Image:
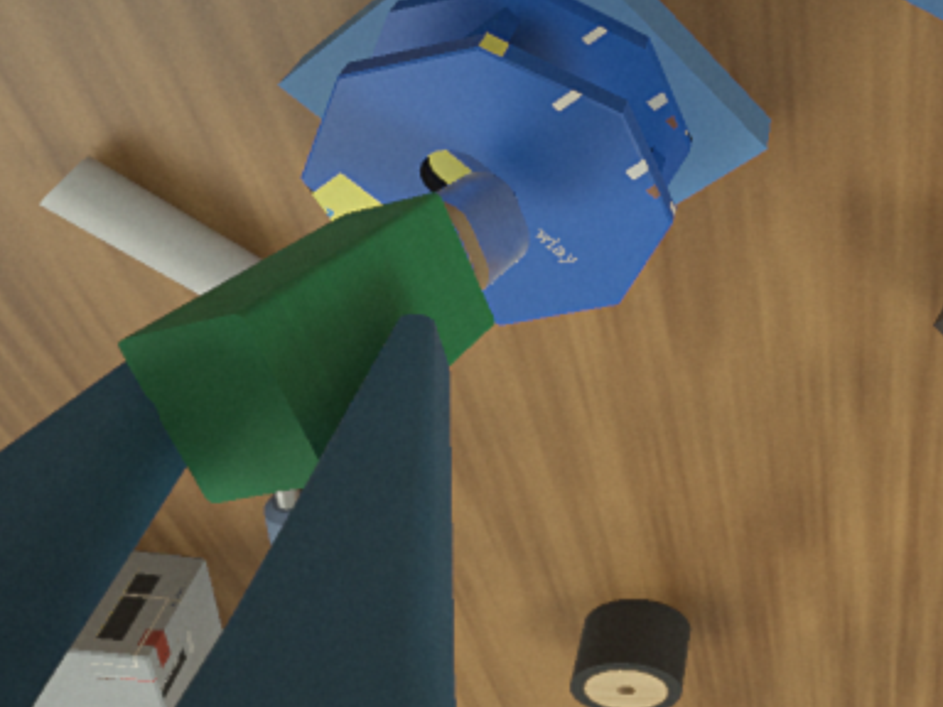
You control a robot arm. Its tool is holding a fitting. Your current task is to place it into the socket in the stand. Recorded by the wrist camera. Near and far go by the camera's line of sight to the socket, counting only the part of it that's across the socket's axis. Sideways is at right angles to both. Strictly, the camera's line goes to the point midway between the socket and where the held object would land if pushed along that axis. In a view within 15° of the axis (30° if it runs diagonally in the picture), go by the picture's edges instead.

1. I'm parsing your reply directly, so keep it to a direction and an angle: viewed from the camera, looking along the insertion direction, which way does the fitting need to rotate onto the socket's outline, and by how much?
counterclockwise 18°

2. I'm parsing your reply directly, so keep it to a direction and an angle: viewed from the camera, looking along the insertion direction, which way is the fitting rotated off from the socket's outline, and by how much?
clockwise 18°

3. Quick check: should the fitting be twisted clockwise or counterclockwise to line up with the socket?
counterclockwise

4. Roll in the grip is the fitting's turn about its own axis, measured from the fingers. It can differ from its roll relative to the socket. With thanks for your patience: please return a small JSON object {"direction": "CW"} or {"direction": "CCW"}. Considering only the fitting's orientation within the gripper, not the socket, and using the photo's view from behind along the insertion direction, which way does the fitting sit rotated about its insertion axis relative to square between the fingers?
{"direction": "CCW"}

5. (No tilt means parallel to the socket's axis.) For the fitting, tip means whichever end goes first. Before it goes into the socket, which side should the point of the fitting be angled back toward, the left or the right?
It should be angled back toward the left.

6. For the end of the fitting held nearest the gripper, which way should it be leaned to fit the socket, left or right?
right

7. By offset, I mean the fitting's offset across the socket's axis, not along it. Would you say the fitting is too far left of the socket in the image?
No

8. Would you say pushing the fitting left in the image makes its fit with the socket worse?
No

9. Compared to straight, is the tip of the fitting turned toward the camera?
No

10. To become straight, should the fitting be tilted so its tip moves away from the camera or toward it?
It should be tilted so its tip moves toward the camera.

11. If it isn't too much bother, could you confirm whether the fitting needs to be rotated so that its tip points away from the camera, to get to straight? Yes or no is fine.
No
